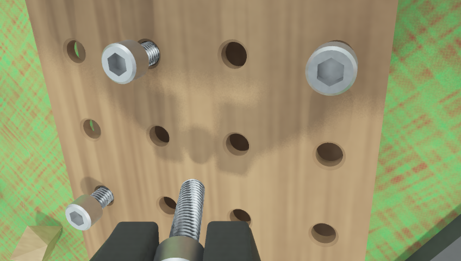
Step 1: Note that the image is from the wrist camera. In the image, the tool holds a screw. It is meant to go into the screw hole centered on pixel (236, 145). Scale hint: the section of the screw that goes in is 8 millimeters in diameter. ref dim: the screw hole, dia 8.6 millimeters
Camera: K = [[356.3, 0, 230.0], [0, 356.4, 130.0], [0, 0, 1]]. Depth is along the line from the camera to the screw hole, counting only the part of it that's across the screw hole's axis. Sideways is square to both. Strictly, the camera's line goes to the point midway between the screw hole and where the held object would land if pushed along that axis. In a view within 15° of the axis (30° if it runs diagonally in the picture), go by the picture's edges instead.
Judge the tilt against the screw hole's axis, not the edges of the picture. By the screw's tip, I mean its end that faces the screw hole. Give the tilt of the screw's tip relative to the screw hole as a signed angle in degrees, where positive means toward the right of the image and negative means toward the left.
-16°

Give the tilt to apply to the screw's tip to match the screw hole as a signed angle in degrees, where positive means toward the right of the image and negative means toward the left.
+16°

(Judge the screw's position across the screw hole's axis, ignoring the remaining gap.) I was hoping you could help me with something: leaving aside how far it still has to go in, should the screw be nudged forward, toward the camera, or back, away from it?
forward

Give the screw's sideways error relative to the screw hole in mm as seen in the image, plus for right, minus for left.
-2.4 mm

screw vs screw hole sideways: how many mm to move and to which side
2.4 mm, right
